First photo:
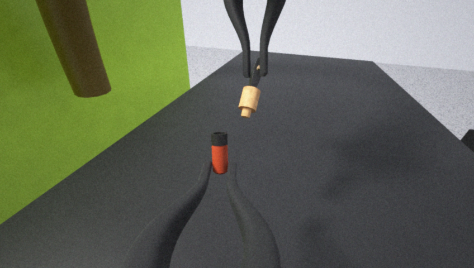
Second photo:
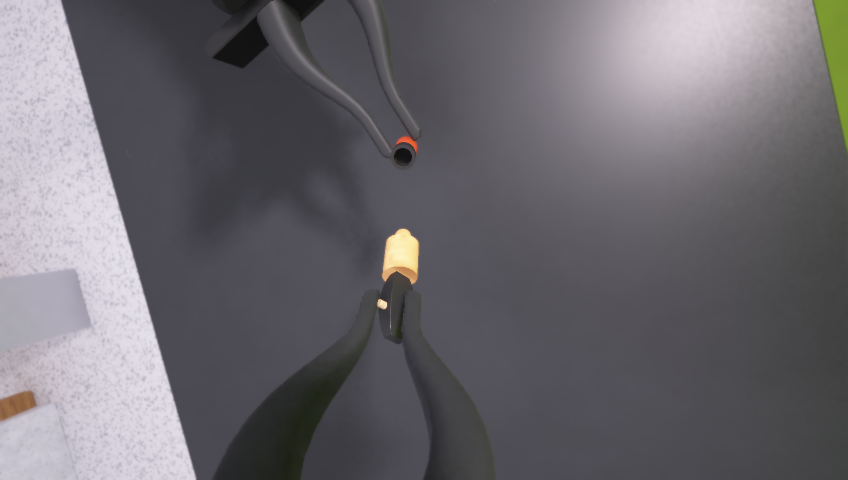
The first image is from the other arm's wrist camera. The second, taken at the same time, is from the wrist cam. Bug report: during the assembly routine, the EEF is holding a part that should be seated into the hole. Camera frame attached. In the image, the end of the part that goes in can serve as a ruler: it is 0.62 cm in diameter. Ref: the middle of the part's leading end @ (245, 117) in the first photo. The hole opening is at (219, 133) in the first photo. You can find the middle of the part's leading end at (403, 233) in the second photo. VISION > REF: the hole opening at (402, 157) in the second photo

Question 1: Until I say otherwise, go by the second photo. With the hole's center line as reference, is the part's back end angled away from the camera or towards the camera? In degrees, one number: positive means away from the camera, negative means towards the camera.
25
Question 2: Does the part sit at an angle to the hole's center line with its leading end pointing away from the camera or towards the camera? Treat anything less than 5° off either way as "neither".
towards
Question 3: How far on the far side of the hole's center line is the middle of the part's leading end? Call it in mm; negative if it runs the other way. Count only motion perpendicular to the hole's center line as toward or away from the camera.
28
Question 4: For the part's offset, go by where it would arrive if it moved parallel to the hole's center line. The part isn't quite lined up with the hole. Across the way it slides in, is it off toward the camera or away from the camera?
away
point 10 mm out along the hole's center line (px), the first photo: (218, 116)
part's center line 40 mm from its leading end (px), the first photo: (257, 65)
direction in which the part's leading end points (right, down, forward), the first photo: [-0.24, 0.96, -0.17]
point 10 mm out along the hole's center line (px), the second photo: (401, 162)
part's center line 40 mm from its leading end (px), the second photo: (395, 327)
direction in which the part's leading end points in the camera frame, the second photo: [0.02, -0.76, 0.65]
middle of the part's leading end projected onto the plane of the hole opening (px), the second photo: (404, 227)
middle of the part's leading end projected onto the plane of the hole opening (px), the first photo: (245, 126)
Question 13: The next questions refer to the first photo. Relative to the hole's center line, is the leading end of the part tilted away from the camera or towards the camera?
towards
